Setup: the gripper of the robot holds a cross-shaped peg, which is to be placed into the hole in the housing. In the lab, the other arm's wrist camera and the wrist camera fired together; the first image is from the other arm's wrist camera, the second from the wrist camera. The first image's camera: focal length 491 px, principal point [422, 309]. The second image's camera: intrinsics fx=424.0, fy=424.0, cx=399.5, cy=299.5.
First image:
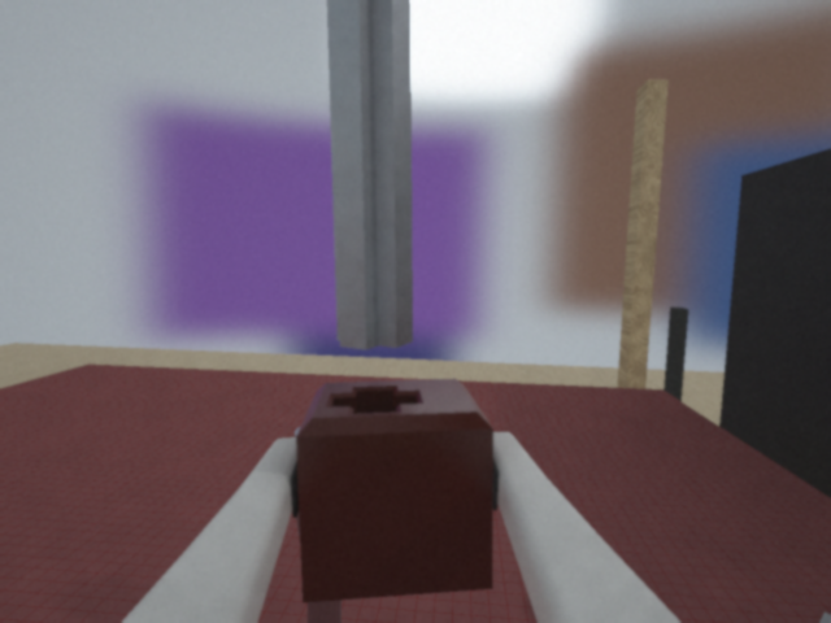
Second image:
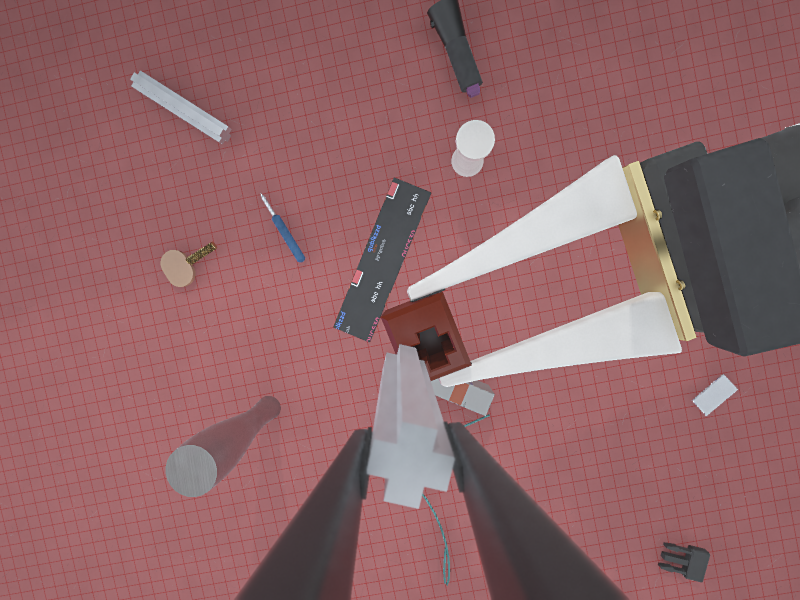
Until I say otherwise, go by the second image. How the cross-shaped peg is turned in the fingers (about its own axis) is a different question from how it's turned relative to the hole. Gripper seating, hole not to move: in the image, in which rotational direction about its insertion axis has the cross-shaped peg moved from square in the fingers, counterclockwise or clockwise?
Clockwise
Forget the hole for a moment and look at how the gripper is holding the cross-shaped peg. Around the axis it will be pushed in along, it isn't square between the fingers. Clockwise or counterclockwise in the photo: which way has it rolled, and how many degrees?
clockwise, 17.1 degrees
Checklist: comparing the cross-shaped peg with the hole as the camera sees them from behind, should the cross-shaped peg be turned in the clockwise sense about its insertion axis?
No
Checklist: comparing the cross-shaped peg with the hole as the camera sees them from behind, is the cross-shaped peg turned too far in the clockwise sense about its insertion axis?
Yes
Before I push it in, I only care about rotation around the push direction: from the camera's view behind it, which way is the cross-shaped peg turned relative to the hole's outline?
Clockwise
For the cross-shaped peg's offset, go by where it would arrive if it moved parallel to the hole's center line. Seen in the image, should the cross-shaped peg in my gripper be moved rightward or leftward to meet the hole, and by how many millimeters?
Rightward, 13 mm
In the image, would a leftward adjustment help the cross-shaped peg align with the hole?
No
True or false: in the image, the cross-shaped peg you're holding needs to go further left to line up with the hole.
False
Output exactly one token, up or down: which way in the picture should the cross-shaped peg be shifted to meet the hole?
up
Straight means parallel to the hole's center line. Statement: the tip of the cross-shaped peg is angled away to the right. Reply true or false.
false
